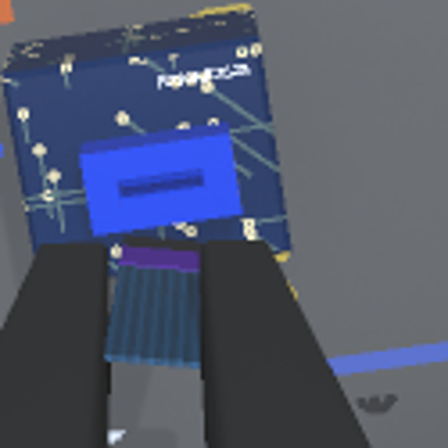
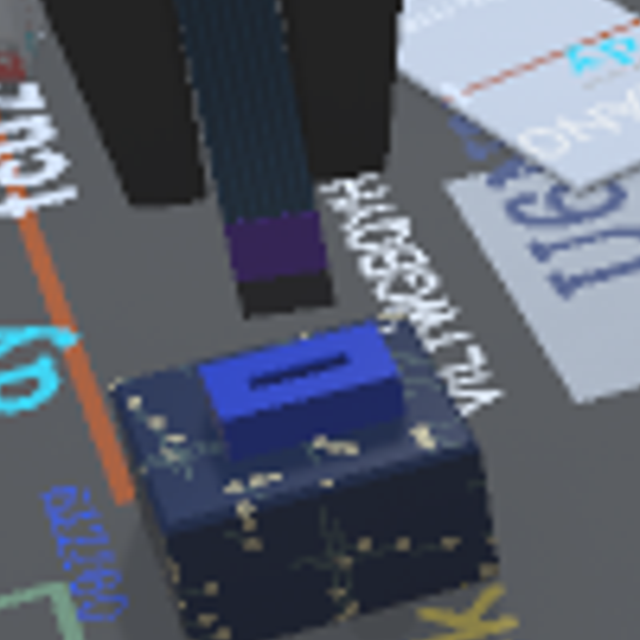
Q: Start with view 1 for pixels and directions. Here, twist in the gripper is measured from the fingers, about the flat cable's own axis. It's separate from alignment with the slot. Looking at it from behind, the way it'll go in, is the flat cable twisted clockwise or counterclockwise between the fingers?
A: clockwise
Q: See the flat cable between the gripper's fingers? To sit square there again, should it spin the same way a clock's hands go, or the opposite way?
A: It should spin the opposite way to a clock's hands, by 5°.
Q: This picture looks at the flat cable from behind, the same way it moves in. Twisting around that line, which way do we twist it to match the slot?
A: Counterclockwise.
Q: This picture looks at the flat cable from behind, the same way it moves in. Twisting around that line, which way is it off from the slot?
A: Clockwise.
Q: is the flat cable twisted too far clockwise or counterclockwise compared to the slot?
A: clockwise
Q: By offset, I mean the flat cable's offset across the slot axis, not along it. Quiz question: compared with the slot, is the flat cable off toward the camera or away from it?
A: Away from it
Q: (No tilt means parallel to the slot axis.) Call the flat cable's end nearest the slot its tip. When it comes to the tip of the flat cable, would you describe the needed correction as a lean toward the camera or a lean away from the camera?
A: Toward
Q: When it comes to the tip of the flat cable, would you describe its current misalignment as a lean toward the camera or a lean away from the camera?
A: Away
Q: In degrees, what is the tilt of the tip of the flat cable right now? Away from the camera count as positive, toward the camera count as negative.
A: +3°
